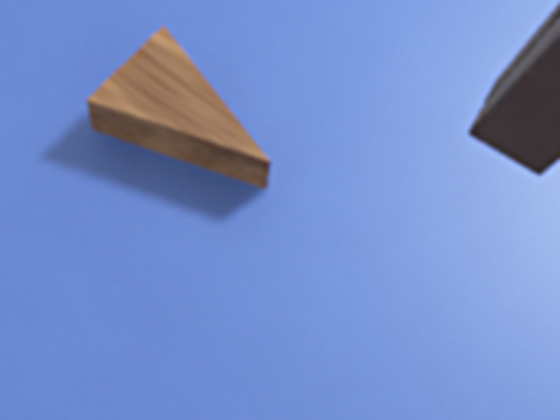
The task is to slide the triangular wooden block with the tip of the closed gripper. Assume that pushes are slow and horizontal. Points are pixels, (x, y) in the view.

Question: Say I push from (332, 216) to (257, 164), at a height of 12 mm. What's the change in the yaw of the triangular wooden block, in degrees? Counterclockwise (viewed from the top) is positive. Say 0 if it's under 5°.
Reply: 0
